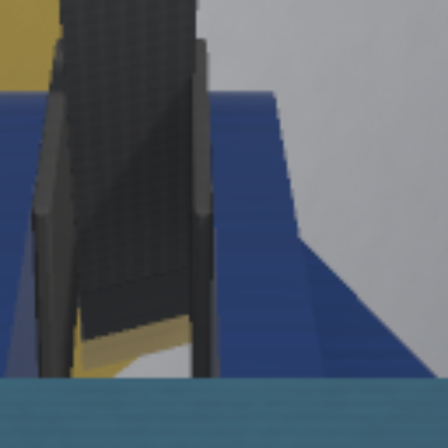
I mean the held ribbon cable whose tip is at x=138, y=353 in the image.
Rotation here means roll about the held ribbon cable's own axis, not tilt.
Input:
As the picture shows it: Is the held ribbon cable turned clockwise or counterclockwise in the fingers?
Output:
Counterclockwise
